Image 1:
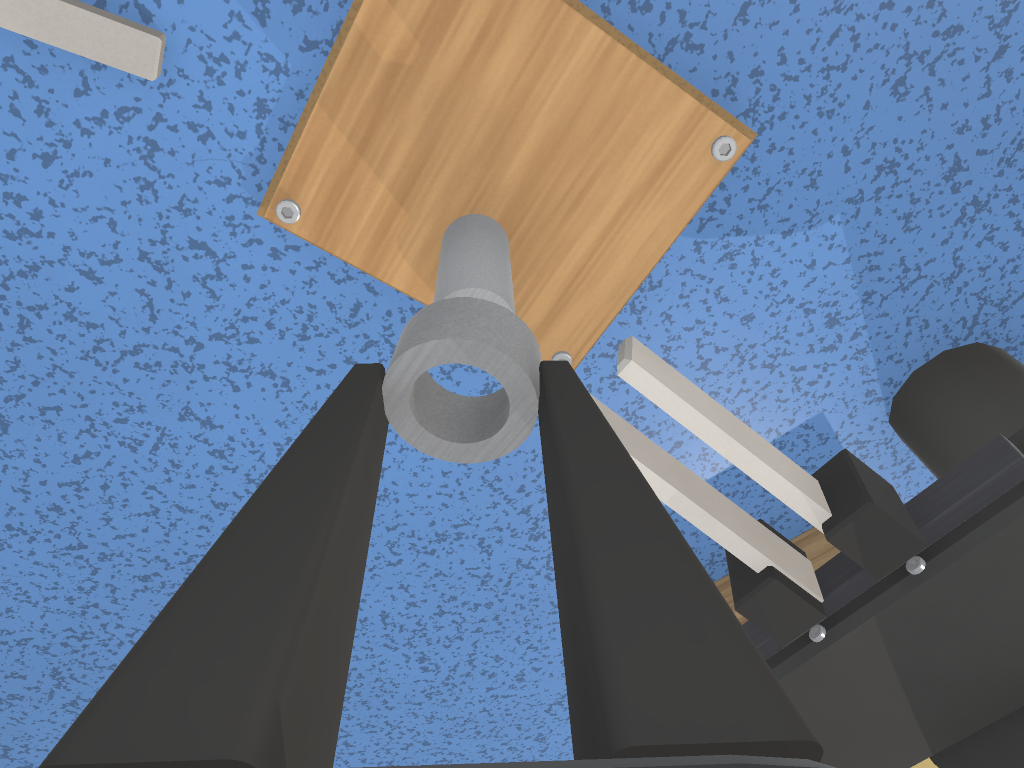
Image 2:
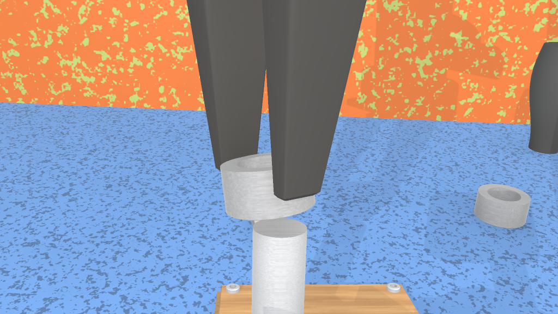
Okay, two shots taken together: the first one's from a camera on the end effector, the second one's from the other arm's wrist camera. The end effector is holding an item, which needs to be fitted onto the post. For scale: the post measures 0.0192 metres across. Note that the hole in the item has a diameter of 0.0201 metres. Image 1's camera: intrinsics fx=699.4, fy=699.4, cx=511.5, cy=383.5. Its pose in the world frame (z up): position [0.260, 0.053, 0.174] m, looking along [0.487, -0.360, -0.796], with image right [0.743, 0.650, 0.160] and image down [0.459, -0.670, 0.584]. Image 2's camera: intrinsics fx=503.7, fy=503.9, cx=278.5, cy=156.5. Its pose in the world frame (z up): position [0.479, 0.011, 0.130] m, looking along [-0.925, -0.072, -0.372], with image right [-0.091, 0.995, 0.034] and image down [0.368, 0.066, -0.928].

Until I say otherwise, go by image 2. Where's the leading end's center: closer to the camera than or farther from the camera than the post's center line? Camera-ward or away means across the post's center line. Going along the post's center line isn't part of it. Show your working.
Image 2: leading end at (270, 206), post at (279, 227)
Image 1: leading end at (469, 359), post at (473, 327)
Let g be the gap along the axis, d the offset away from image 2's camera, and s the offset to the right in image 2
s ≈ -3.4 mm
In image 2 it looks 7.2 mm out along the axis: 0.93 g + 0.36 d = 7.2
In image 1 it looks -0.7 mm across the axis (right is positive): -0.84 d + 0.55 s = -0.7
Solving: g = 8.3 mm, d = -1.4 mm
=> Closer
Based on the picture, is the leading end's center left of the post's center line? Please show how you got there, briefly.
Leading end at (270, 206), post at (279, 227)
Gap along the axis ≈ 8.2 mm
Pushed straight on, it lands at (270, 228)
Its miss has a component of 9.7 px left
Scale that way ≈ 2.84 px/mm
Offset = 9.7 / 2.84 = 3.4 mm
=> Yes
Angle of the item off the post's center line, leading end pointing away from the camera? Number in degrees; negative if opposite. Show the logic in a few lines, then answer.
If it were straight, the item would be seen about 71° from end-on
It's seen about 74° from end-on
Its tail end leans 74 - 71 = 3° farther from the camera, so its leading end points closer to the camera
=> -3
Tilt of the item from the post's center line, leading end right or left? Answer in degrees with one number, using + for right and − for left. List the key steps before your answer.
Leading end at (270, 206)
10 mm back along its center line: (267, 178)
If it were straight, that would be at (271, 178)
The difference has a component of 3.8 px left
At about 2.92 px/mm, that's 3.8 / 2.92 = 1.3 mm
Its tail end leans asin(1.3 / 10) = 7° that way, so its leading end points right
=> 7
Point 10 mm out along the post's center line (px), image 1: (473, 349)
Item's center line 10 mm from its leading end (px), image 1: (463, 387)
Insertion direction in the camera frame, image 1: [-0.04, -0.52, 0.85]
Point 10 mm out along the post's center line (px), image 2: (280, 200)
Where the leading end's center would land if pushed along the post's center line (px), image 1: (470, 341)
